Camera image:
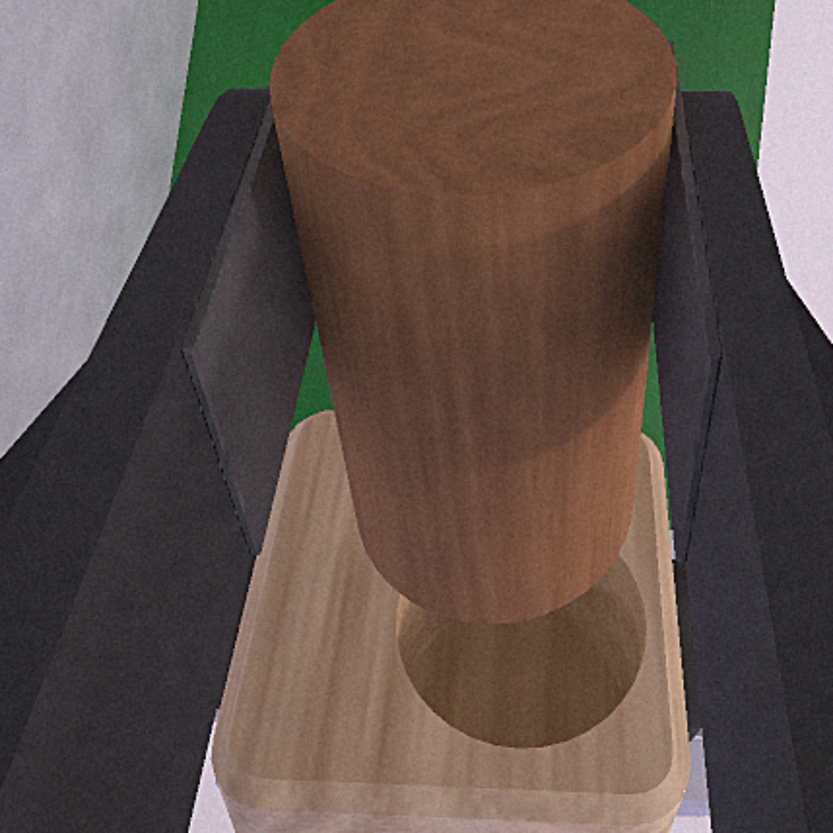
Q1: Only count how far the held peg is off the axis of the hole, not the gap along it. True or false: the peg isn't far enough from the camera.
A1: False
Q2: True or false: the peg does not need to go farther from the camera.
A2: True
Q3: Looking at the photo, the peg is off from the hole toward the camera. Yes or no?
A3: No
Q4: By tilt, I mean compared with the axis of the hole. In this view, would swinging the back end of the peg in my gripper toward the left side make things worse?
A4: Yes
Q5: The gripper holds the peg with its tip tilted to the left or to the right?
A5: The tip is tilted to the right.
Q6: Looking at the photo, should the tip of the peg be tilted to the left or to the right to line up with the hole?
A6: To the left.
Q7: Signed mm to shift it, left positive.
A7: -3.8 mm
